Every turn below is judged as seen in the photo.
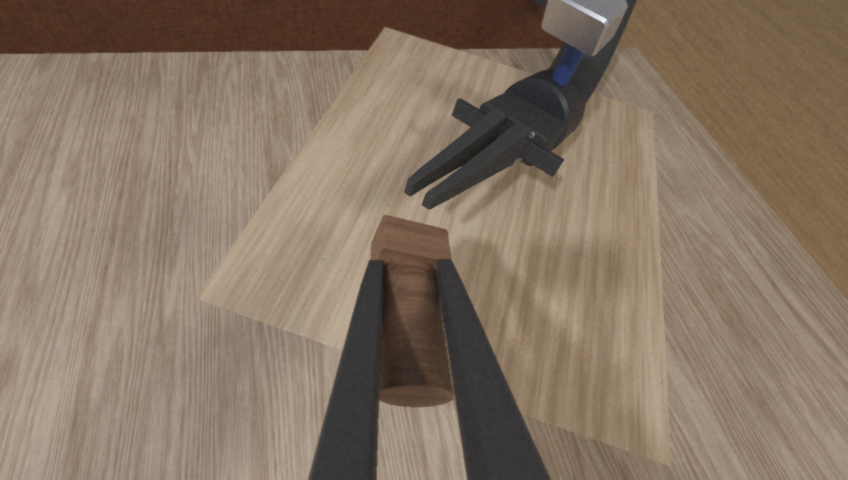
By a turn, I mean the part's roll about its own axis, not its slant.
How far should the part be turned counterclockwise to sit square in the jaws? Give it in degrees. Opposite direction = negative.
19
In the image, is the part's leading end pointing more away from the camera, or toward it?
away
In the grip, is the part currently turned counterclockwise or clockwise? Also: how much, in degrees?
19° clockwise
